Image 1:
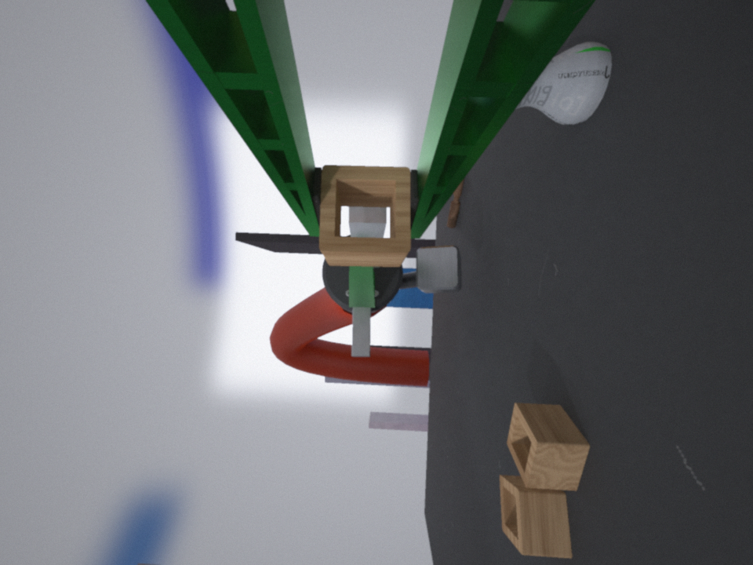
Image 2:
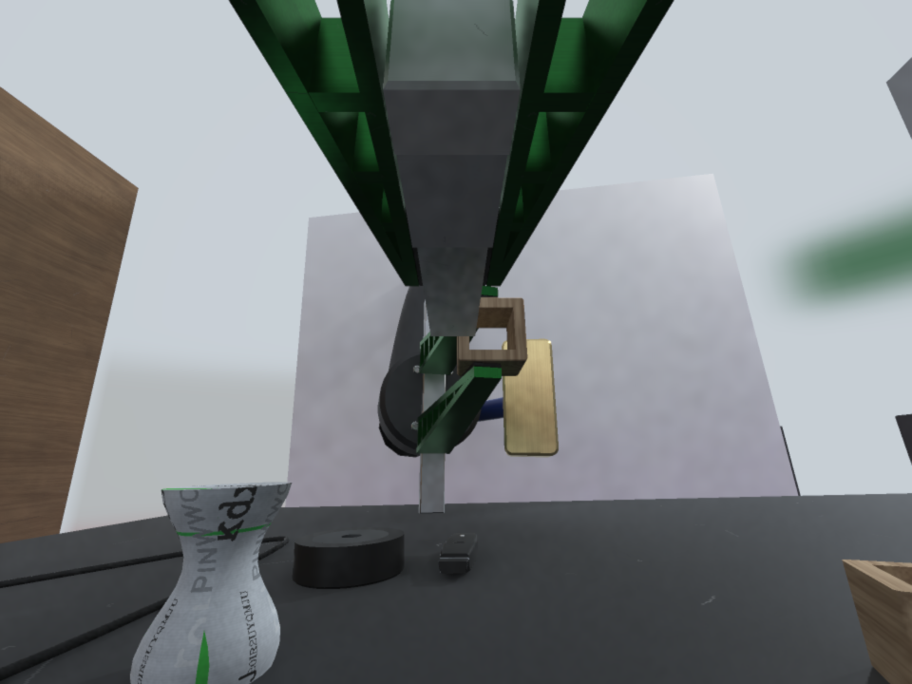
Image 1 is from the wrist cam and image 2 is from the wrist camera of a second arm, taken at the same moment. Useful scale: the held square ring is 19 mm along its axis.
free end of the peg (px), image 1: [367, 204]
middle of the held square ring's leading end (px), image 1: [365, 230]
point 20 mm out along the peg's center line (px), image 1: [368, 178]
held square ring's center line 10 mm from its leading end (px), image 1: [365, 219]
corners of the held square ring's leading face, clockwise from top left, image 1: [329, 194], [401, 196], [401, 267], [327, 265]
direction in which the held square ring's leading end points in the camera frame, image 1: [-0.03, 0.14, 0.99]
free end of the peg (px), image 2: [452, 316]
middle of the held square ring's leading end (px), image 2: [491, 328]
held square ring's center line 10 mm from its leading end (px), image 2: [489, 338]
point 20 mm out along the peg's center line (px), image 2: [453, 338]
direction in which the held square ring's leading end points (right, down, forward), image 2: [0.00, -0.34, -0.94]
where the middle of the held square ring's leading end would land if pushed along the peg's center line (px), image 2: [495, 314]
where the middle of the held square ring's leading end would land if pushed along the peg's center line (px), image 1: [365, 240]
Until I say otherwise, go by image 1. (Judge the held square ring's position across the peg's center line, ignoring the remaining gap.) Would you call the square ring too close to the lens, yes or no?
Yes
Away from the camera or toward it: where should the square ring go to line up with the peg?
Away from it
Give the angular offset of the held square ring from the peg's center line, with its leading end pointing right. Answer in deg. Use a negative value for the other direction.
0
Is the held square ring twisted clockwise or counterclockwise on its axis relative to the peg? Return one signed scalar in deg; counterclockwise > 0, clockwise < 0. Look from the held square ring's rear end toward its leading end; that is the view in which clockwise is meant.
0
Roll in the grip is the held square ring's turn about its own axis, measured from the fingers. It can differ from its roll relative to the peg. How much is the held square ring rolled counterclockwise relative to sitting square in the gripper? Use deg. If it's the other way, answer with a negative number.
0
